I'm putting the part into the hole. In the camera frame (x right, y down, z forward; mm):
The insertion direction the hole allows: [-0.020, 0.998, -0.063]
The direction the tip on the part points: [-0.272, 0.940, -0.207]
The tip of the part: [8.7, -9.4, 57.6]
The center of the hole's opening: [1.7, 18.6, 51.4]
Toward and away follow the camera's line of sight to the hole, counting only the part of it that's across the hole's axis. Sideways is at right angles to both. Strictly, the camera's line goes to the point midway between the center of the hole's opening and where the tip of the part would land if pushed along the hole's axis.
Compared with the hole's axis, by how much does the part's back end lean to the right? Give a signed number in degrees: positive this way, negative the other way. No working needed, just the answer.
14
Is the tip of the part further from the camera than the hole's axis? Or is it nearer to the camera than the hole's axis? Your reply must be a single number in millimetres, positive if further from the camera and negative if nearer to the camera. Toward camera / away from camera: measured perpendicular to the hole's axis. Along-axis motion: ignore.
5
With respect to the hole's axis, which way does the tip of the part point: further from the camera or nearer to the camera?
Nearer
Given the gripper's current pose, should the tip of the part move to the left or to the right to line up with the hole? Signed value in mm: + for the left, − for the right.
6
